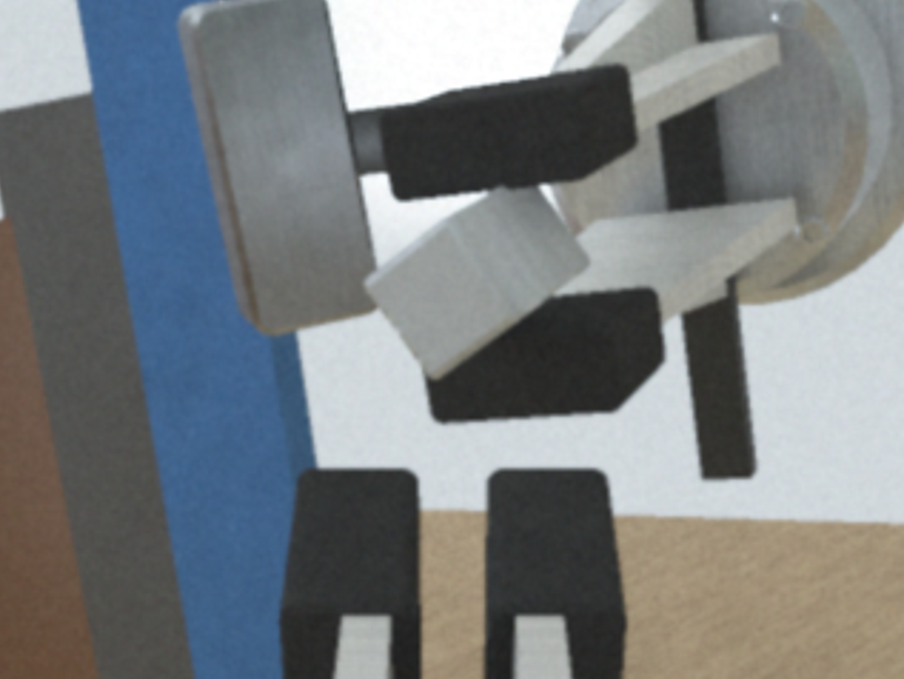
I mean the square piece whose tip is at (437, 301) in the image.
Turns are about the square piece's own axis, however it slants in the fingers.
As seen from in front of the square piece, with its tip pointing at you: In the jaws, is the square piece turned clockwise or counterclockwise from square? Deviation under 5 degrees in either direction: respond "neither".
counterclockwise
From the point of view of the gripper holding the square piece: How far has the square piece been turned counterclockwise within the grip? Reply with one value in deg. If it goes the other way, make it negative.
-28.4
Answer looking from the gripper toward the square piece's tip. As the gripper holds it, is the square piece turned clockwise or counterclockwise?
clockwise
